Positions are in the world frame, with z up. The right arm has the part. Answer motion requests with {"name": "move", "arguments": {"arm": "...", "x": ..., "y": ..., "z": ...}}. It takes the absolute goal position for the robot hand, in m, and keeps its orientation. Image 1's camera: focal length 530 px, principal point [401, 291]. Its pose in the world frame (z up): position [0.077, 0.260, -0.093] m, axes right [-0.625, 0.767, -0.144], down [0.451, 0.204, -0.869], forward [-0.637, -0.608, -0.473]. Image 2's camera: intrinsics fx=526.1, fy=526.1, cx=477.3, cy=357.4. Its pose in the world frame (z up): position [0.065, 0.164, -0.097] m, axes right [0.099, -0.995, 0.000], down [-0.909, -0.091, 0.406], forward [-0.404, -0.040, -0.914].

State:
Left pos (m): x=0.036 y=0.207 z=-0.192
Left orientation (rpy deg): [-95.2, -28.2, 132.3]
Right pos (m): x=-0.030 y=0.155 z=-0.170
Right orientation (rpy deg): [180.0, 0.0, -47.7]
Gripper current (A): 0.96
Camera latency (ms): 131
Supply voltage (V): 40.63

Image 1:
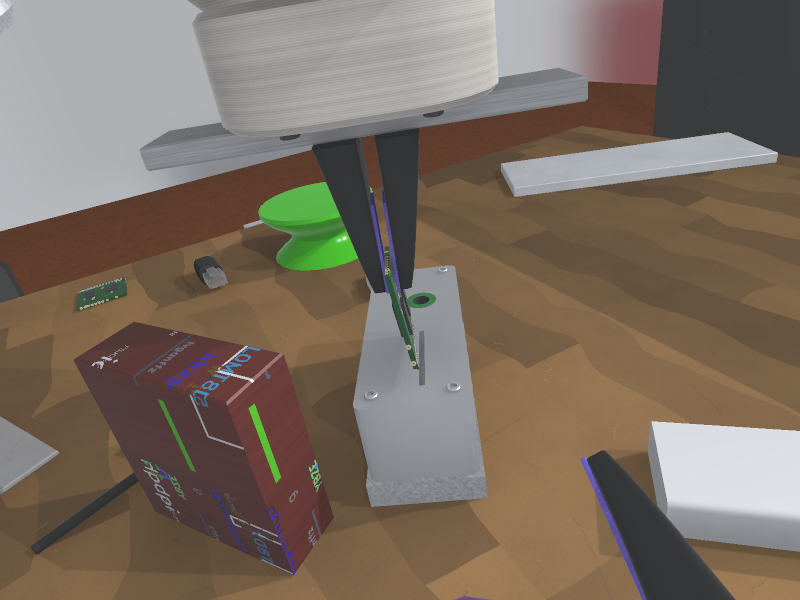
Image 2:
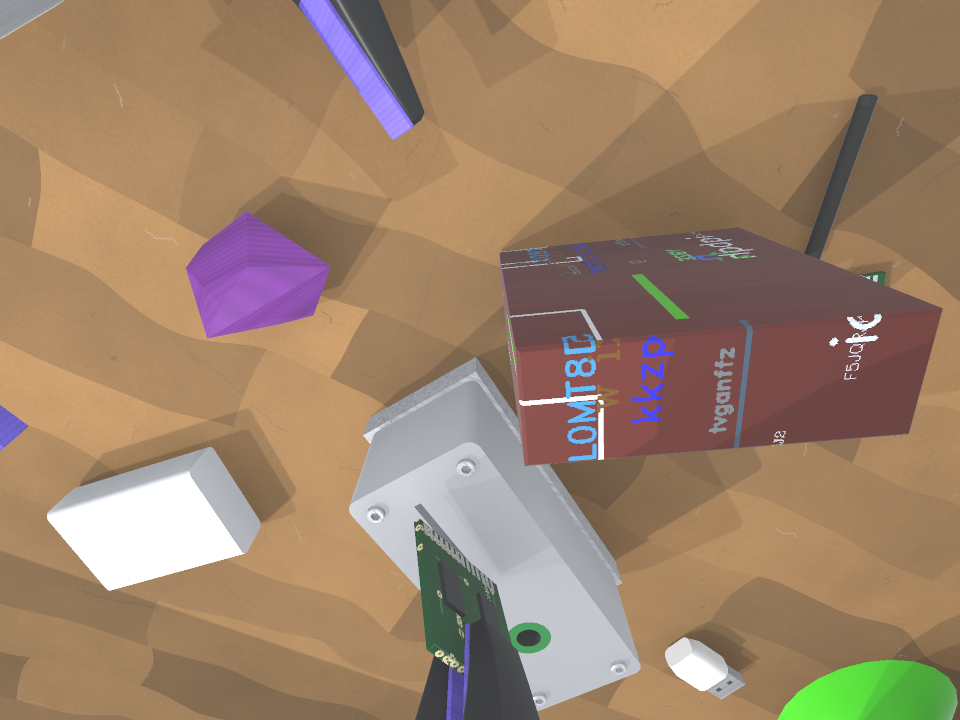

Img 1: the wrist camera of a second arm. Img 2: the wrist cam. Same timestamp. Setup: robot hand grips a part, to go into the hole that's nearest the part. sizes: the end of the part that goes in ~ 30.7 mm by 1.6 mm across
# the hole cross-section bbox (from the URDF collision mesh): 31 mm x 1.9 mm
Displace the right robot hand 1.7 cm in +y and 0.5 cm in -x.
{"name": "move", "arguments": {"arm": "right", "x": -0.035, "y": 0.172, "z": -0.170}}

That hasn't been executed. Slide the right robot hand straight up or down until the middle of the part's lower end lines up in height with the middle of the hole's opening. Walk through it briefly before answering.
Now at x=-0.030 y=0.155 z=-0.170
Move by x=0.000 y=0.000 z=-0.004
x: -0.030 + 0.000 = -0.030
y: 0.155 + 0.000 = 0.155
z: -0.170 - 0.004 = -0.174
Answer: {"name": "move", "arguments": {"arm": "right", "x": -0.030, "y": 0.155, "z": -0.174}}
